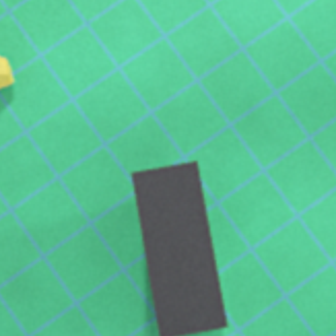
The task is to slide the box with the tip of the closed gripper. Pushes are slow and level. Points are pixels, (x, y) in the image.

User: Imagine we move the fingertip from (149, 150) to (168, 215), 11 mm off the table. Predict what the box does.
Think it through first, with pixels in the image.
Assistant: In the image, it goes mostly down.
The center of mass is at (180, 256). Projected to the push's height, it's at (181, 261).
The push's line passes through the center of mass.
Pushing down, through the center of mass, slides it with almost no turn.
Answer: It slides along with almost no turn.
